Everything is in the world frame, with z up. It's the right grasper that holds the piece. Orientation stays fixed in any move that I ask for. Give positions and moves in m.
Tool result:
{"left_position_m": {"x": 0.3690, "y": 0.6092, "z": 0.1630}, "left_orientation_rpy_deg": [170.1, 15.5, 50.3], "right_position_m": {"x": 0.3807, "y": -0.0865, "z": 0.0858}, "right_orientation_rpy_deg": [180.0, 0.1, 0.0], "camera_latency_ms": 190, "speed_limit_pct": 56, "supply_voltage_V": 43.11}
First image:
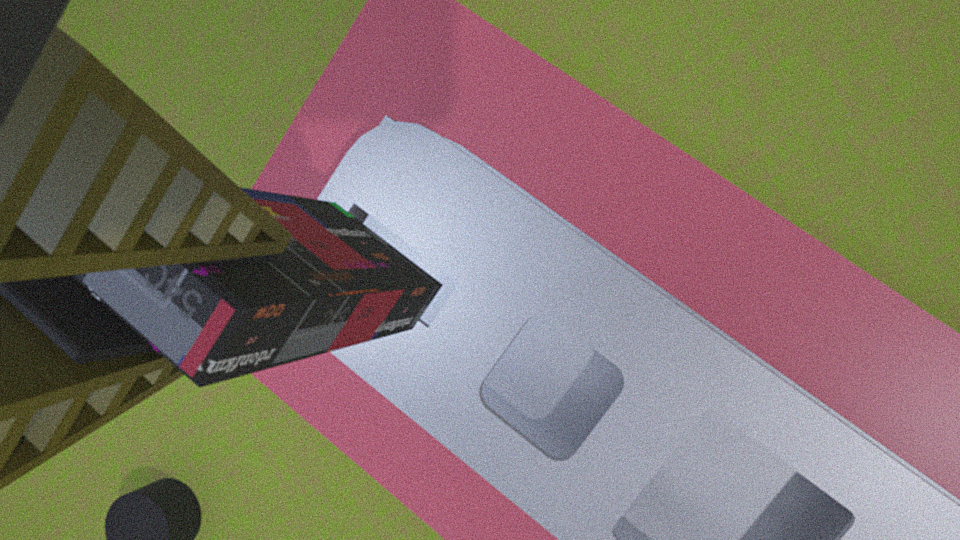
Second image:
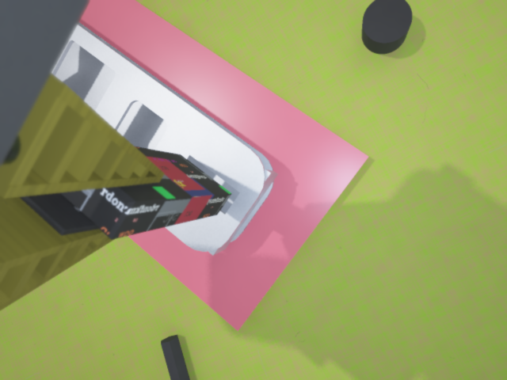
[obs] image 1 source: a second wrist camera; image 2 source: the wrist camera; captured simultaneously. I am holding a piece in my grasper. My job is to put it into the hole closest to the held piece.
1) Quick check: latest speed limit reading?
56%
